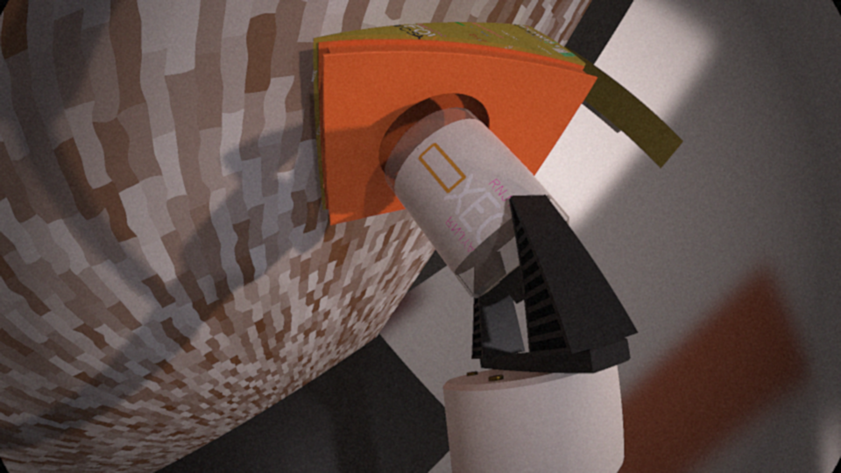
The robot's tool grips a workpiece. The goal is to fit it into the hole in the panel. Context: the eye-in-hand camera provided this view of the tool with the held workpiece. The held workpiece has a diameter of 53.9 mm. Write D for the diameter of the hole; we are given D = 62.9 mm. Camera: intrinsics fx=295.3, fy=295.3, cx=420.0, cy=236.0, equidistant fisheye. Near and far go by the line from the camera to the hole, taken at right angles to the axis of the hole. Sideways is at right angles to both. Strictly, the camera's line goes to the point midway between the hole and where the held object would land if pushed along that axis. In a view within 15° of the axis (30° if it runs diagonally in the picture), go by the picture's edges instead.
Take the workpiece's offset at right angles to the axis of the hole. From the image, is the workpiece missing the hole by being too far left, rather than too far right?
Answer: Yes

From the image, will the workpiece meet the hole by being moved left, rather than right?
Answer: No

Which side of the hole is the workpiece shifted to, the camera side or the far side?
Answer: The camera side, 6.3 mm.

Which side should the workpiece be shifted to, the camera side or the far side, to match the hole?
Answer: The far side, 6.3 mm.

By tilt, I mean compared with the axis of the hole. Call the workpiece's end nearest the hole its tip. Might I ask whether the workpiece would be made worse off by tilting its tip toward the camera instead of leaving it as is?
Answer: Yes

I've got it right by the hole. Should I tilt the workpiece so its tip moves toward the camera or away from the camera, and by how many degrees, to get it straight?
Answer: Tip away from the camera, 10.0°

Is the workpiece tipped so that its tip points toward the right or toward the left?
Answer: Its tip points toward the left.

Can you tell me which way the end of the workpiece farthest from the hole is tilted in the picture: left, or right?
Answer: Right

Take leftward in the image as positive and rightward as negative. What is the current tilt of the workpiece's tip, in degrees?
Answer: 9.1°
